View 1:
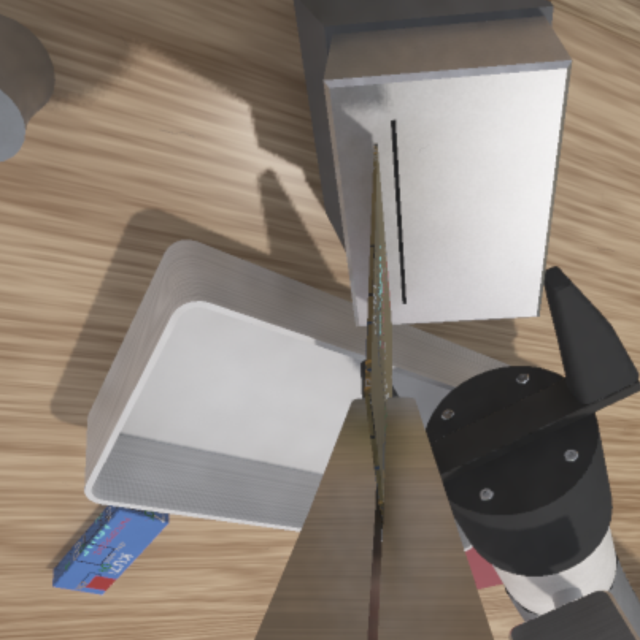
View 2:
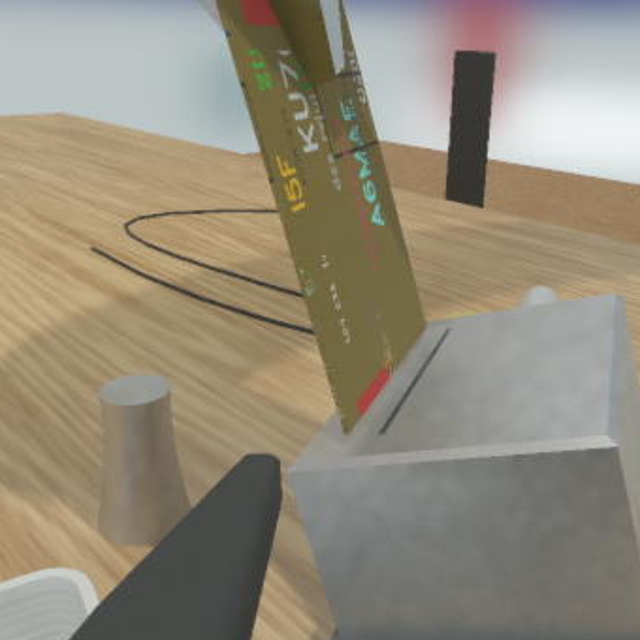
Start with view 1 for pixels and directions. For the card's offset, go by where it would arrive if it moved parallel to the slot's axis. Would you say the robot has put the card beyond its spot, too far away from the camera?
Yes
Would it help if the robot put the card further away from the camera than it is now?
No
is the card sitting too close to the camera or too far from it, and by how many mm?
too far from the camera, 4 mm
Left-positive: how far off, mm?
4 mm
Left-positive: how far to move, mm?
-4 mm
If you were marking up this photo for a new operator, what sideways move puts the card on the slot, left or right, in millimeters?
Right, 4 mm
